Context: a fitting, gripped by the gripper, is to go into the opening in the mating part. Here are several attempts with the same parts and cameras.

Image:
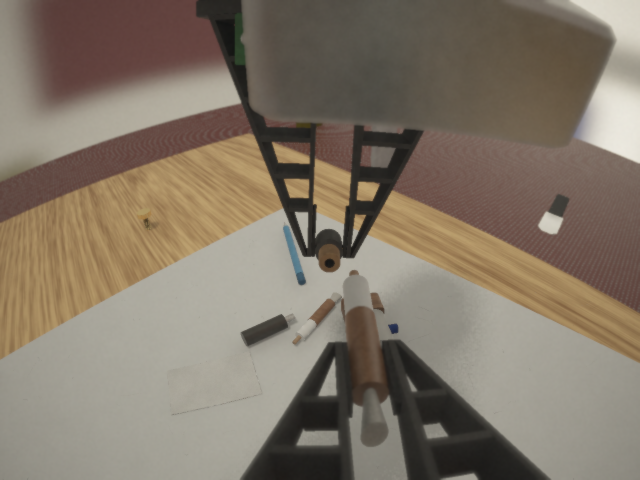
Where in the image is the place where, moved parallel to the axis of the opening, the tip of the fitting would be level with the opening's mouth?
(351, 261)

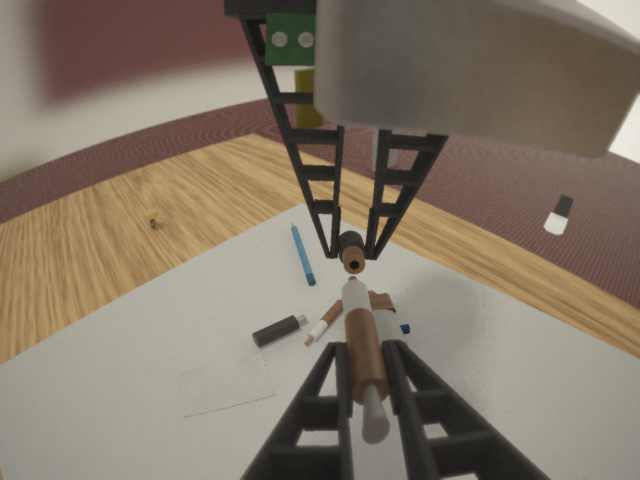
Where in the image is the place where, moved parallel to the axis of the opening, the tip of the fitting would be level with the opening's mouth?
(350, 267)

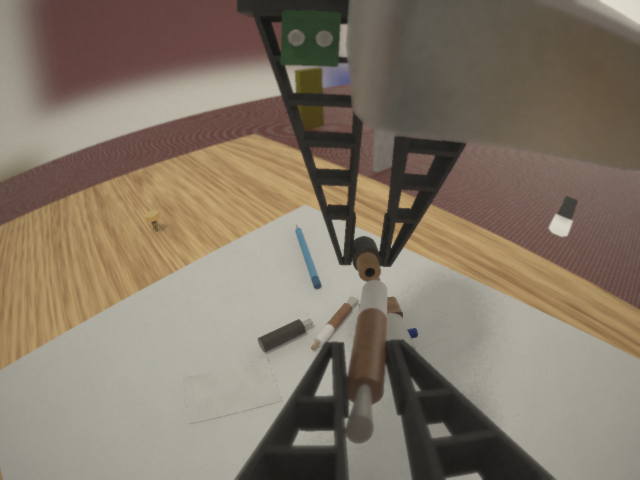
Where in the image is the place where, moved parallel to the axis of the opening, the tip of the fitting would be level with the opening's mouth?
(373, 273)

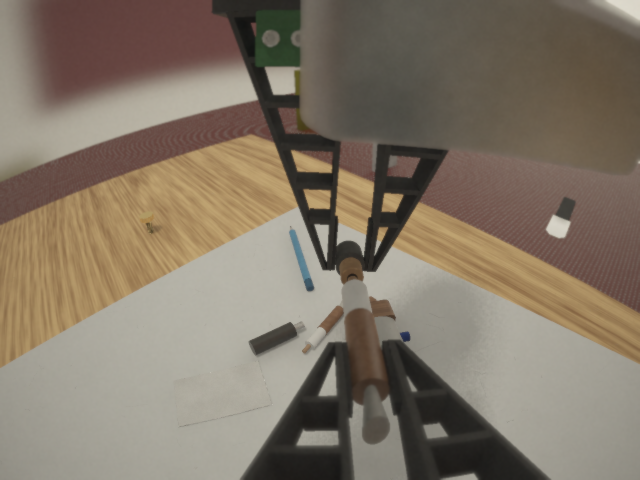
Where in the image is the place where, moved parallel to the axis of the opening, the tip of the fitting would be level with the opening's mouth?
(352, 278)

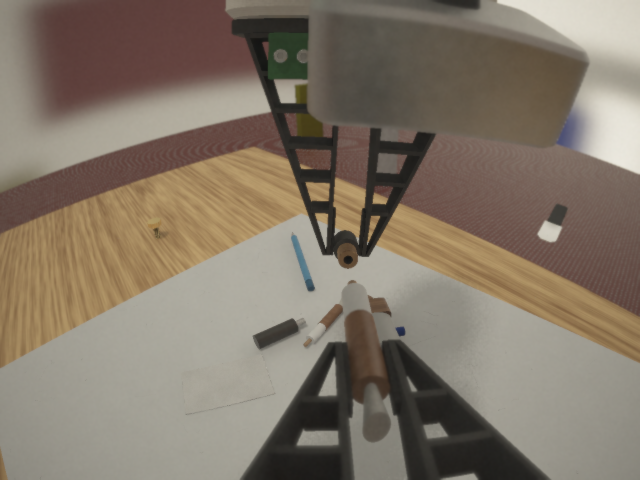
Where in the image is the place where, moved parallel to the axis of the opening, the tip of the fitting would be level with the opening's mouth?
(348, 259)

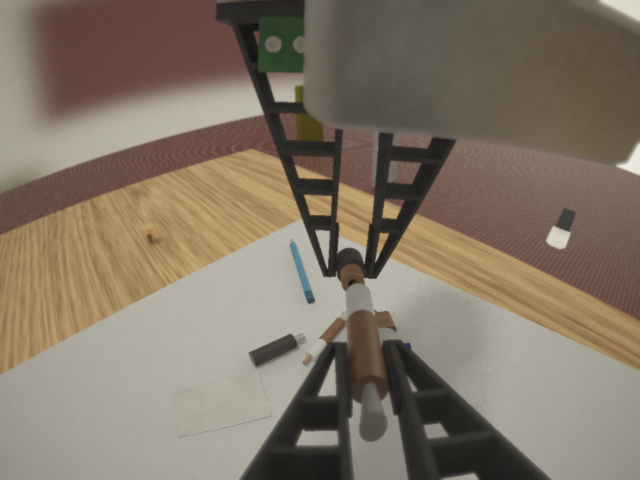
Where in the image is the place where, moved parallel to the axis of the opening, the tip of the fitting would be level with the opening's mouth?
(356, 284)

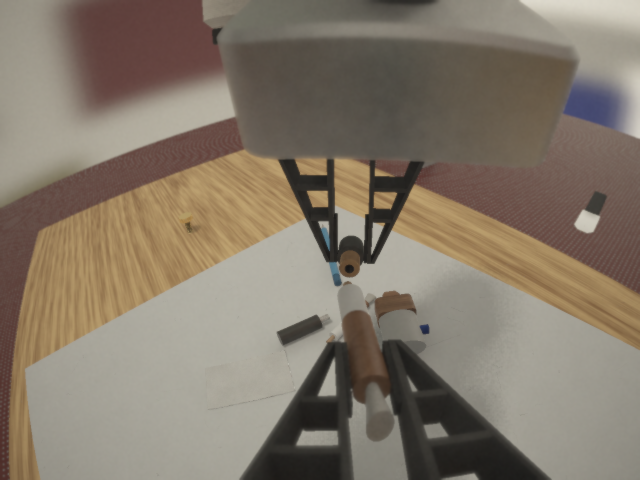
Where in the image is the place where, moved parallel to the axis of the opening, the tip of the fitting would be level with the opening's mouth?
(349, 265)

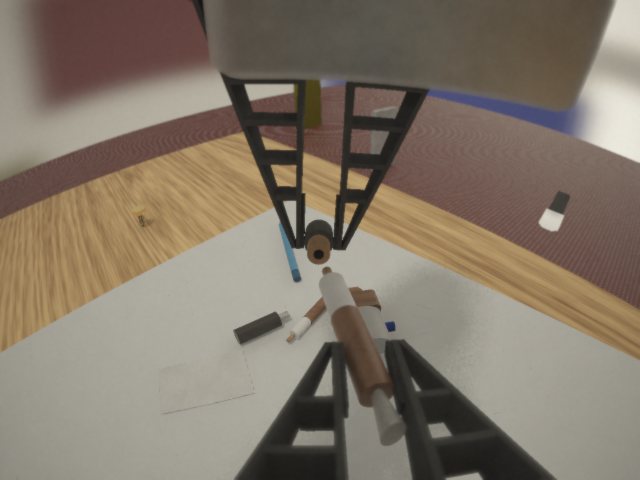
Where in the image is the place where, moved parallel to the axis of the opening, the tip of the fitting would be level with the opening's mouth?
(326, 263)
